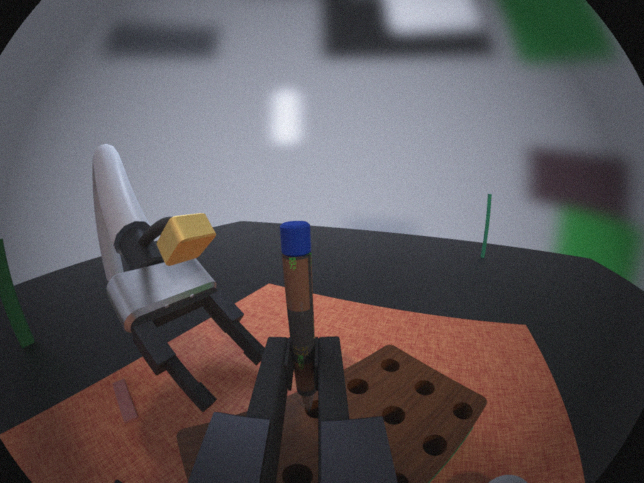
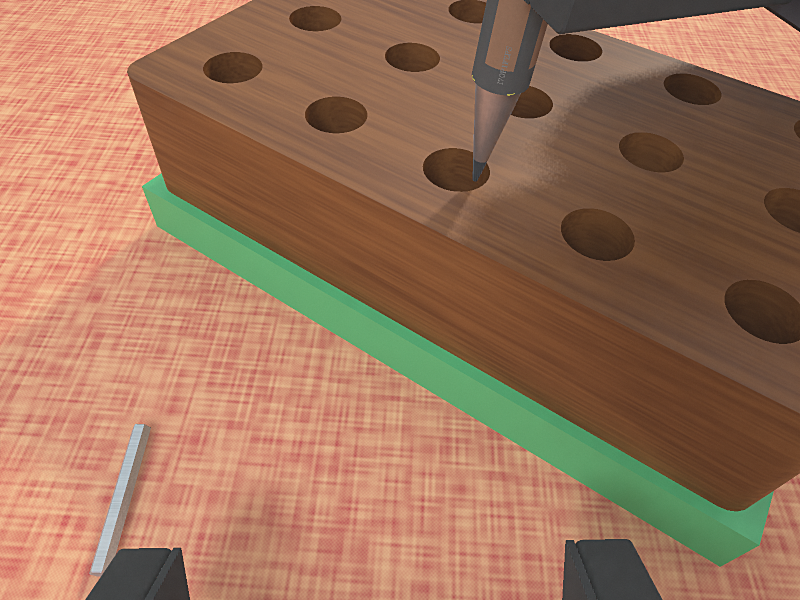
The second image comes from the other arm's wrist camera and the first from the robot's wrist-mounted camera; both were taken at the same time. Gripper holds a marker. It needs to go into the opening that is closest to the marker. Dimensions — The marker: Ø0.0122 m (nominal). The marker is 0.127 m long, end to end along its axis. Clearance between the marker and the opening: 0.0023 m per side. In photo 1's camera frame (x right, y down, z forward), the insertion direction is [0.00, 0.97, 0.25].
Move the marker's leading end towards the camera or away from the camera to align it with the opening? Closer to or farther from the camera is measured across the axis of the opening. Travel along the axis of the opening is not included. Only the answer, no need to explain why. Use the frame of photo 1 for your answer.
Away
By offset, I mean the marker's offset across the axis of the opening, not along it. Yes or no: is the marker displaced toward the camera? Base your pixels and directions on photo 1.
Yes
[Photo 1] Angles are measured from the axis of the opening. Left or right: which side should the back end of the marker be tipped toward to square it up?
Right
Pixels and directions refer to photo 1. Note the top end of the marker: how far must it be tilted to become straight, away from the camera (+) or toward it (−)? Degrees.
2.0°
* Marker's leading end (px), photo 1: (308, 411)
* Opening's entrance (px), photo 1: (316, 409)
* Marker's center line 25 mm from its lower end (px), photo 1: (307, 391)
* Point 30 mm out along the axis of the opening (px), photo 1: (317, 382)
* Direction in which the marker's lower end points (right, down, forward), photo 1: [0.03, 0.96, 0.29]
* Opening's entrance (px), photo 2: (456, 169)
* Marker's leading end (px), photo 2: (475, 179)
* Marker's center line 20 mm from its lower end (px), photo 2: (492, 109)
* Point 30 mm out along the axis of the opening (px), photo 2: (474, 55)
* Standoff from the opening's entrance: 0.2 mm
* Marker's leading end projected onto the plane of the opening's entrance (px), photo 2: (474, 180)
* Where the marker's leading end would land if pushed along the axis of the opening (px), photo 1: (308, 411)
